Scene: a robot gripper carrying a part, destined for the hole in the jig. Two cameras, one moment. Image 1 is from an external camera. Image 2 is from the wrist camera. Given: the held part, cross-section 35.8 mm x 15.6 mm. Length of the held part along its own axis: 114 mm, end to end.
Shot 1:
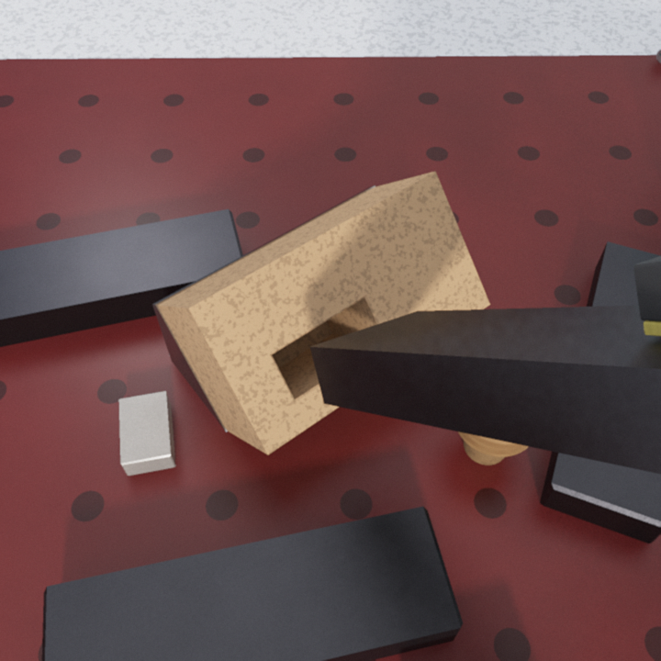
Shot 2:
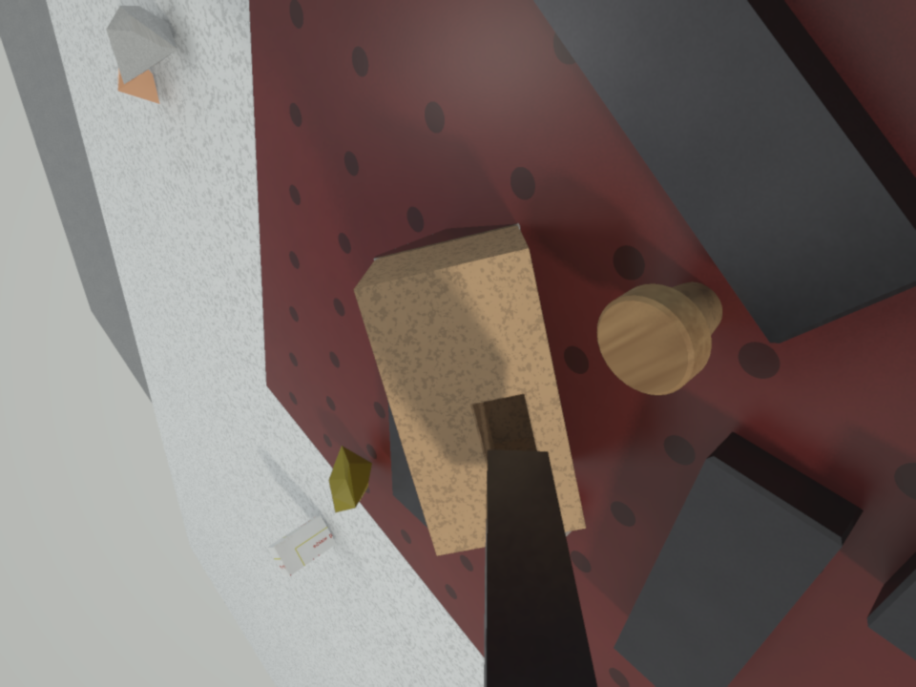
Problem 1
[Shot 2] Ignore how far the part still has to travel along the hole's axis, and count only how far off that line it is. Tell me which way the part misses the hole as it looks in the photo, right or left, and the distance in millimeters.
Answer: Left, 0.7 millimeters
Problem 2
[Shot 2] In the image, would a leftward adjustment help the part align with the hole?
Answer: No
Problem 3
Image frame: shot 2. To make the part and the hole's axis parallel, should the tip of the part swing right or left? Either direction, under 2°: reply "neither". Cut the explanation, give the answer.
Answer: neither
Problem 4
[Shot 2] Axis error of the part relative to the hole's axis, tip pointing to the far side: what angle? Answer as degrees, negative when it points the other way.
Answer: 4
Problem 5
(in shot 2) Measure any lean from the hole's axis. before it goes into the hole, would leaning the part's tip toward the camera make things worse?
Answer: no
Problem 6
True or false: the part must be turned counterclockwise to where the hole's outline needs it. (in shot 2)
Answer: True
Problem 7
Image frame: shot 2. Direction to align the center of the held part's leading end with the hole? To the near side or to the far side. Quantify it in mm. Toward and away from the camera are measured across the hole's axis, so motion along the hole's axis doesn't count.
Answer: 1.6 mm to the near side
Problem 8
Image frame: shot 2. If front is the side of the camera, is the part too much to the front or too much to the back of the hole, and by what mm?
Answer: Too much to the back, 1.6 mm.
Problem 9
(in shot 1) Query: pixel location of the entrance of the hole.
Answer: x=331, y=347
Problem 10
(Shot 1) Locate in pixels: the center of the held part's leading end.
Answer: x=370, y=355
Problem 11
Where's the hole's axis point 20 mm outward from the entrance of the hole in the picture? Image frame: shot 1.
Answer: x=362, y=353
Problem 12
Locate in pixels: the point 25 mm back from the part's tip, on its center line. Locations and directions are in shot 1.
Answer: x=425, y=359
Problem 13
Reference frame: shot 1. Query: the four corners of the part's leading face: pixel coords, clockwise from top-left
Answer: x=312, y=349, x=412, y=316, x=422, y=360, x=324, y=397
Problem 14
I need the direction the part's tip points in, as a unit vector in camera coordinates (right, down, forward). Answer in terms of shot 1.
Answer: [-0.49, -0.01, 0.87]
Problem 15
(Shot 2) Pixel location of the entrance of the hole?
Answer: x=510, y=451
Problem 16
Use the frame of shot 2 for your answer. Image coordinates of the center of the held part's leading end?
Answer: x=515, y=509
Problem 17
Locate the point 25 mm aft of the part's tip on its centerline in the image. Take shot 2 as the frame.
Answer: x=519, y=569
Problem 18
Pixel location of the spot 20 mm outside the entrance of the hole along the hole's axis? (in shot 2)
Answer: x=515, y=488
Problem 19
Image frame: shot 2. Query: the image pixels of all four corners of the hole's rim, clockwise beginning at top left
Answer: x=472, y=405, x=524, y=394, x=547, y=494, x=498, y=503
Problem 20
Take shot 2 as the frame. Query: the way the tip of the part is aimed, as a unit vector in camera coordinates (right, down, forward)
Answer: [0.05, -0.28, 0.96]
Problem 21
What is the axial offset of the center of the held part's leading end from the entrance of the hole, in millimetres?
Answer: 27.4
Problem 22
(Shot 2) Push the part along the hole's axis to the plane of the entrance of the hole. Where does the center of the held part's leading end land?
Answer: x=509, y=455
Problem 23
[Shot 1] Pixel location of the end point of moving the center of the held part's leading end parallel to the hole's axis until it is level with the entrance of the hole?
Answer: x=326, y=347
